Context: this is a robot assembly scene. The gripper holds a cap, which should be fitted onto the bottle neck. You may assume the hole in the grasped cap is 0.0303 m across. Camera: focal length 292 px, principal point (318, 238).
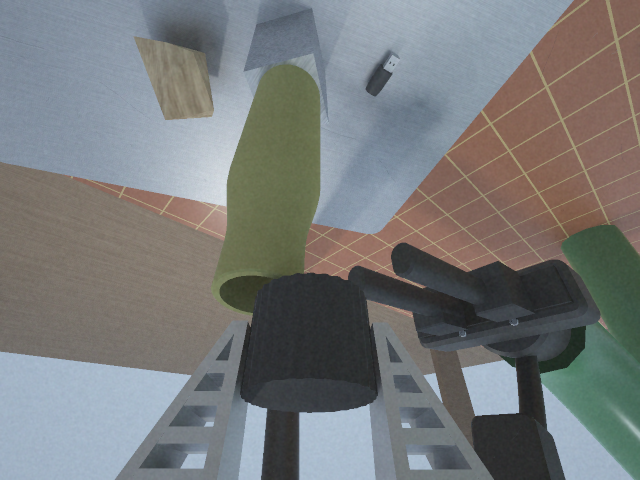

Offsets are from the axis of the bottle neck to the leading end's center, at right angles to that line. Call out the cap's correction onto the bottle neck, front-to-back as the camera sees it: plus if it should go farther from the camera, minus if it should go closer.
+4.8 mm
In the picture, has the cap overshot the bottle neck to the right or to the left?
It has overshot to the right.
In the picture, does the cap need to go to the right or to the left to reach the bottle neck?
It needs to go to the left.
